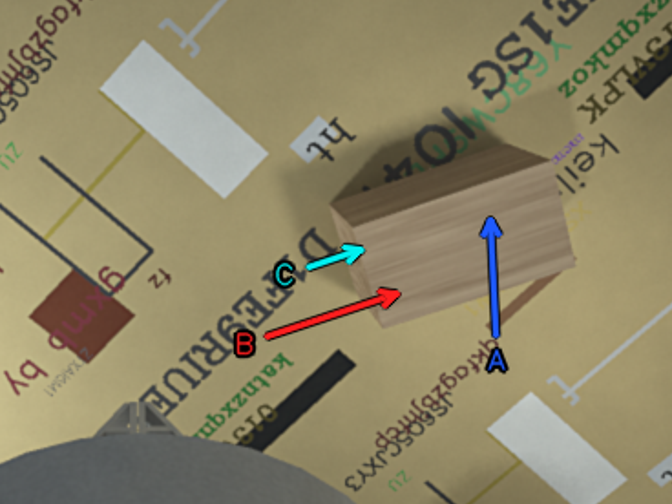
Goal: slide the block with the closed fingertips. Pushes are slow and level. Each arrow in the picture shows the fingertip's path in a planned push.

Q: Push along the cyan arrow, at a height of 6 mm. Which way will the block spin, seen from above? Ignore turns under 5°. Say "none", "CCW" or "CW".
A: none
